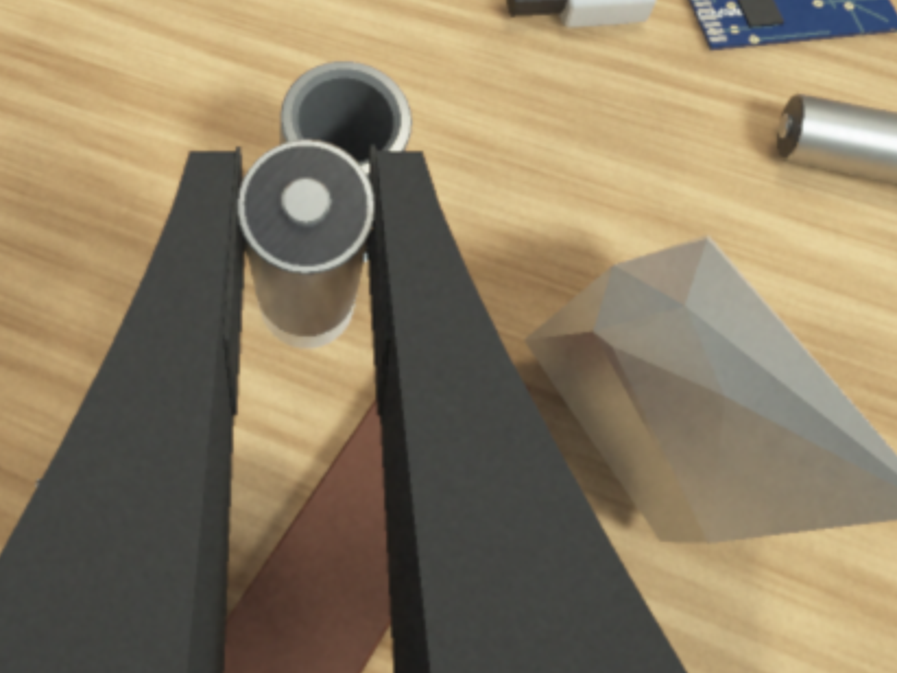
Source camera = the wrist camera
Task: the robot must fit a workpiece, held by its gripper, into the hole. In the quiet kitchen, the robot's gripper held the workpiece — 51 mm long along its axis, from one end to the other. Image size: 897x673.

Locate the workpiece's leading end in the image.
(306, 299)

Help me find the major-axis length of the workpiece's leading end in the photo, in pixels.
97 px

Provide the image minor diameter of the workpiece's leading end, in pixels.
94 px

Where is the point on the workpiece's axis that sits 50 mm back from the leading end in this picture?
(305, 203)

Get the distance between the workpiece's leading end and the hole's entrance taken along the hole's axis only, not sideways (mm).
4.9 mm

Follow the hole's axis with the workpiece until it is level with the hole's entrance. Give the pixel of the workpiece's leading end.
(304, 309)

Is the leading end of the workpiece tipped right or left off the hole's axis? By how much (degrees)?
right, 1.6 deg

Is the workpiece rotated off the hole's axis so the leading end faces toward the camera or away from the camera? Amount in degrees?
away, 6.4 deg

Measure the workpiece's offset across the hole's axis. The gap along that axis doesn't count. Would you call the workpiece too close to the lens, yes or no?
Yes

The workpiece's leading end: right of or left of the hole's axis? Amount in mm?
left, 1.6 mm

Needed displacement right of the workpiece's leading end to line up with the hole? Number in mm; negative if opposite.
1.6
